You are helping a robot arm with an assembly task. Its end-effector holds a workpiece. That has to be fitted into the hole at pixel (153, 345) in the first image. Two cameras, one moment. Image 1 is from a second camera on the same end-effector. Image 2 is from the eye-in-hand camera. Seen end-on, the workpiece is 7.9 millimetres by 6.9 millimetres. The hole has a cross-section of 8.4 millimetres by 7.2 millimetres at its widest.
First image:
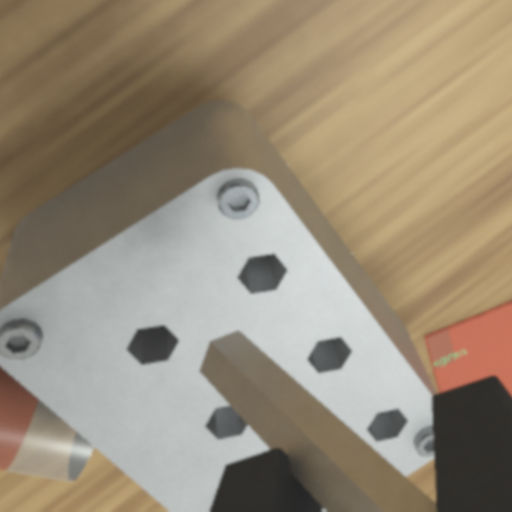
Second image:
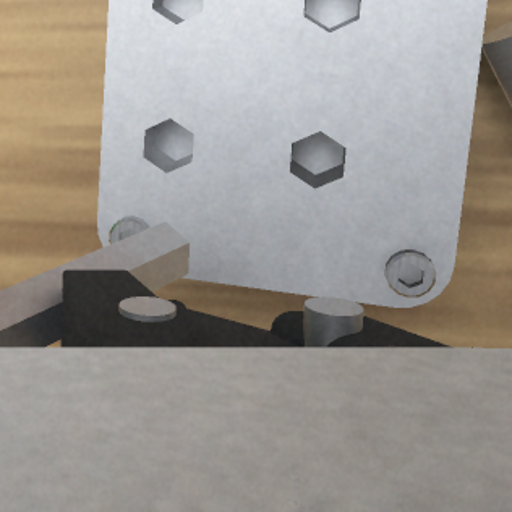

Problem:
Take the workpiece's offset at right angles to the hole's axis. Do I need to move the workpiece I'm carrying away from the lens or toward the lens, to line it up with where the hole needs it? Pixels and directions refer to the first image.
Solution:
I need to move it away from the lens.

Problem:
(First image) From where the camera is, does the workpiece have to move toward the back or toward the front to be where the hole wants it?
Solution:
back

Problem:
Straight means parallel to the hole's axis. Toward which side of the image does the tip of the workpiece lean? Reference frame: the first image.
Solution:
Left

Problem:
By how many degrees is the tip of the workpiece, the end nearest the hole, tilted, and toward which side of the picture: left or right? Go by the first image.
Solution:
17.9° to the left

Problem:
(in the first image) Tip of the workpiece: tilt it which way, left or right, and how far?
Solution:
17.9° to the right

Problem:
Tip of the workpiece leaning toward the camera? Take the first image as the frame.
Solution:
No

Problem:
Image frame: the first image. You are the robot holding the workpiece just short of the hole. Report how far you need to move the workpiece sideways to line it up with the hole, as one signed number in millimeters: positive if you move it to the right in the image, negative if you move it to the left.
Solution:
-10.1 mm

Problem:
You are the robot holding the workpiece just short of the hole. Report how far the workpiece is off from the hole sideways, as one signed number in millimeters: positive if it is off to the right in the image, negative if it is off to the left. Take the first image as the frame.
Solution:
+10.1 mm

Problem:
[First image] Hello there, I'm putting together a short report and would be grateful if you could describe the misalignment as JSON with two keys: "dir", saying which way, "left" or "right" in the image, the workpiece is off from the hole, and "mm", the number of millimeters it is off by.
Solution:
{"dir": "right", "mm": 10.1}
